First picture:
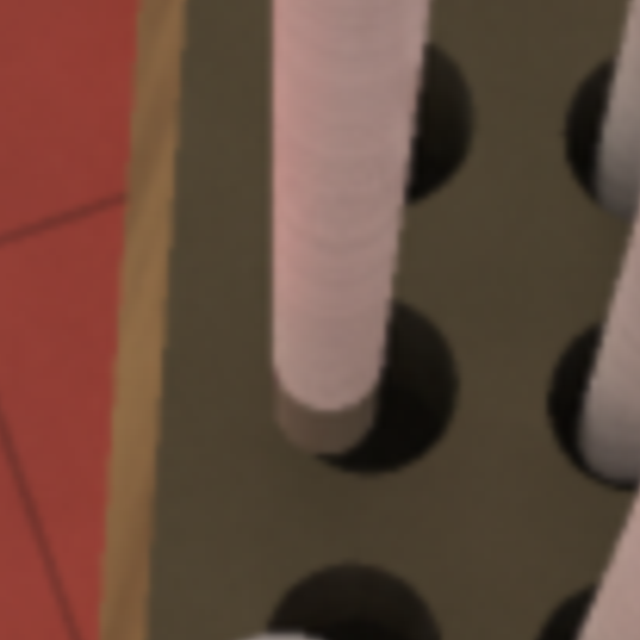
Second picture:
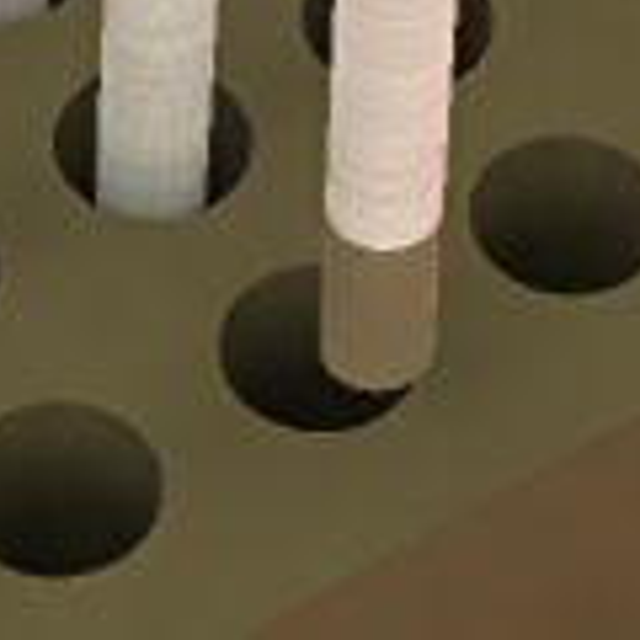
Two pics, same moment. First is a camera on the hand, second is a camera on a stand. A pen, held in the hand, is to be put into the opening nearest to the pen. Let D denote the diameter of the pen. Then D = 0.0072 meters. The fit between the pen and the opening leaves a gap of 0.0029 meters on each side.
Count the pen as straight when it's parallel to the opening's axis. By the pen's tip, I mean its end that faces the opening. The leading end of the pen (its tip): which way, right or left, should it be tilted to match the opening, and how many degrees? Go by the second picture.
Left, 2°
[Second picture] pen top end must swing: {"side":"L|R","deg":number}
{"side":"R","deg":2}
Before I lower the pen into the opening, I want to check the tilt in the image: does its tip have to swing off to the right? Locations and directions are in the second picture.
No
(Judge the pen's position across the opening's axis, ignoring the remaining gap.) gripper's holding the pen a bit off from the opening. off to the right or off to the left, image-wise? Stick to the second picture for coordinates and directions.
to the right
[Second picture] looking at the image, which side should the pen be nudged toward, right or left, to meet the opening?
left
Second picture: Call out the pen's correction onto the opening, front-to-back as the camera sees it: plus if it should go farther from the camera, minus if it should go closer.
+1.1 mm
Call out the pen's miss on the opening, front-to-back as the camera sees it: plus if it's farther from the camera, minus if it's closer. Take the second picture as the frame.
-1.1 mm
